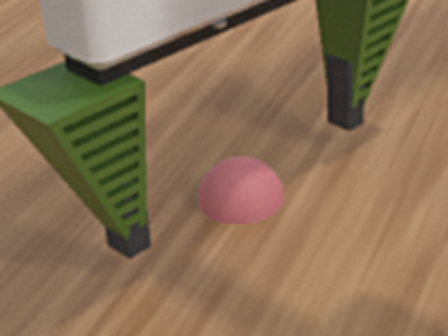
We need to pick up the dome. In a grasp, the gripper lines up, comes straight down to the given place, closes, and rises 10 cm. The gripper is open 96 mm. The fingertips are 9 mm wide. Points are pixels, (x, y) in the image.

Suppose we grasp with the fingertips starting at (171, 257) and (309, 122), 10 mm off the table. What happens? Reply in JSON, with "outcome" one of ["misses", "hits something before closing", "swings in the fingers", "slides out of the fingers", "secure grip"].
{"outcome": "slides out of the fingers"}
